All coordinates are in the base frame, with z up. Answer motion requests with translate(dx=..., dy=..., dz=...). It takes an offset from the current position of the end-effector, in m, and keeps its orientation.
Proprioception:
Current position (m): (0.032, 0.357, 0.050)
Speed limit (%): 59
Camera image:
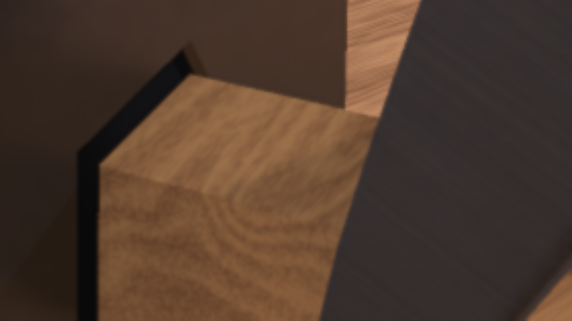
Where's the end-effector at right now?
(0.032, 0.357, 0.050)
